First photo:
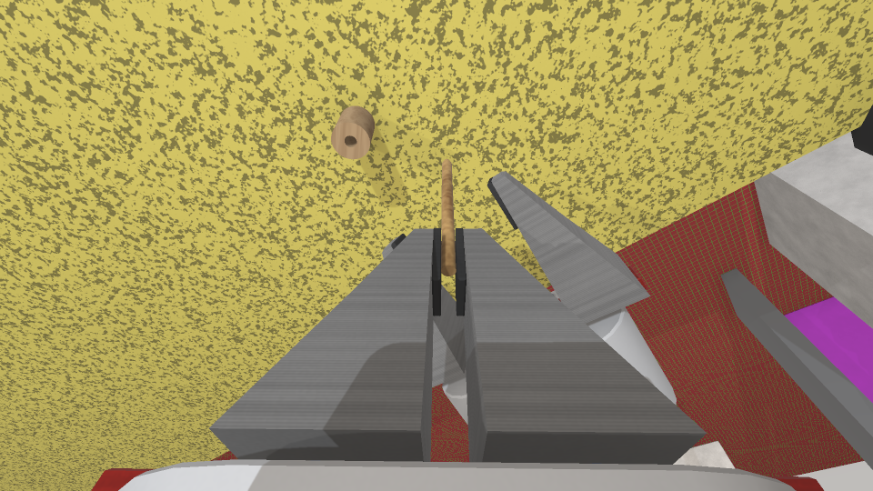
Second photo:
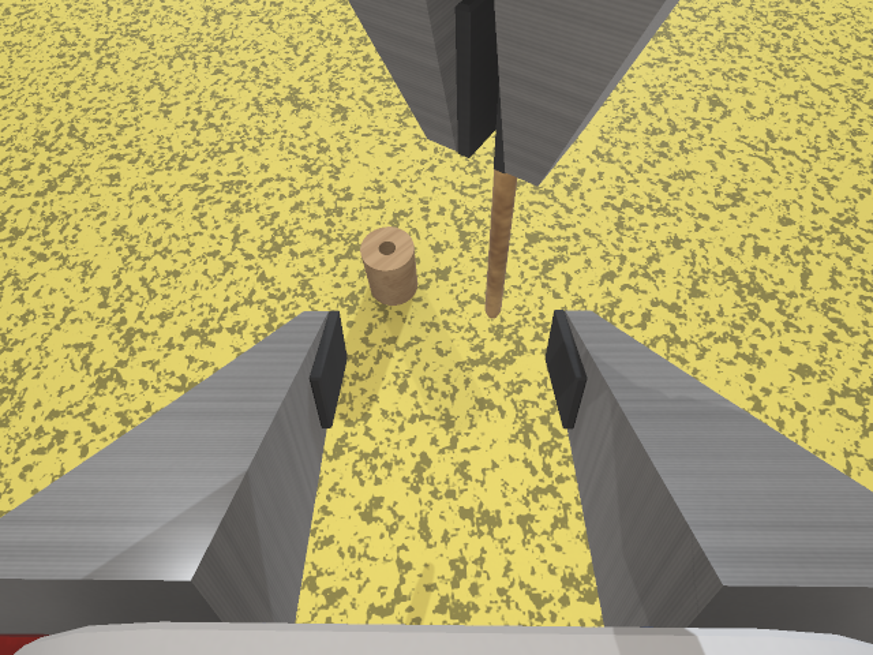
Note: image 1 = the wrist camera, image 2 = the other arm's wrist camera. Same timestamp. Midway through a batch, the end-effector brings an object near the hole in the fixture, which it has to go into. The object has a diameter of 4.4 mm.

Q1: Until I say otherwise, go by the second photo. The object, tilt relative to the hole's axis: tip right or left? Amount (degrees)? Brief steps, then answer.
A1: Tip at [492, 314]
30 mm back along its center line: [499, 243]
If it were straight, that would be at [504, 247]
The difference has a component of 4.9 px left
At about 4.62 px/mm, that's 4.9 / 4.62 = 1.1 mm
Its back end leans asin(1.1 / 30) = 2° that way, so its tip points right
So: Right, 2°
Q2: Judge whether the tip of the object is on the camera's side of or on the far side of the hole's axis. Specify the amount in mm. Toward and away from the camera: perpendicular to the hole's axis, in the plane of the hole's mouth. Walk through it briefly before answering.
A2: The second photo: tip at [492, 314], hole at [387, 248]
The first photo: tip at [446, 161], hole at [350, 141]
Let g be the gap along the axis, d the offset away from the second photo's camera, and s the offset to the right in the second photo
s ≈ 30.4 mm
In the second photo it looks -22.3 mm out along the axis: 0.61 g + 0.78 d - 0.13 s = -22.3
In the first photo it looks -8.8 mm out along the axis: 0.43 g - 0.38 d - 0.82 s = -8.8
Solving: g = 9.9 mm, d = -31.3 mm
So: Camera's side, 31.3 mm
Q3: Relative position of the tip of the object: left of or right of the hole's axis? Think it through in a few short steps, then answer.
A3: Tip at [492, 314], hole at [387, 248]
Gap along the axis ≈ 9.8 mm
Pushed straight in, it lands at [489, 330]
Its miss has a component of 99.0 px right
Scale that way ≈ 3.25 px/mm
Offset = 99.0 / 3.25 = 30.5 mm
So: Right
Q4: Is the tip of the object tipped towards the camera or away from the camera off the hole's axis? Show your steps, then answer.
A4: Tip at [492, 314]
30 mm back along its center line: [499, 243]
If it were straight, that would be at [504, 247]
The difference has a component of 4.4 px away from the camera
At about 3.76 px/mm, that's 4.4 / 3.76 = 1.2 mm
Its back end leans asin(1.2 / 30) = 2° that way, so its tip points towards the camera
So: Towards
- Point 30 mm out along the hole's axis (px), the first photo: [338, 173]
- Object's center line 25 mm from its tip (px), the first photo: [447, 190]
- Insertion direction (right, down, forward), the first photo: [-0.04, -0.64, 0.77]
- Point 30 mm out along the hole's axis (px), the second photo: [374, 179]
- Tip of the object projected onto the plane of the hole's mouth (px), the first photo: [445, 152]
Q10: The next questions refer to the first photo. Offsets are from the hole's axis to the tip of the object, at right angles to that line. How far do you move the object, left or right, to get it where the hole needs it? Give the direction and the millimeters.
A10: 43.5 mm left
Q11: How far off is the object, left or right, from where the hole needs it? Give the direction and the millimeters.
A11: 43.5 mm right
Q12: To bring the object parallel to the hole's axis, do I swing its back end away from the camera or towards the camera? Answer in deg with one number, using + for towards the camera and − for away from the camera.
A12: 0
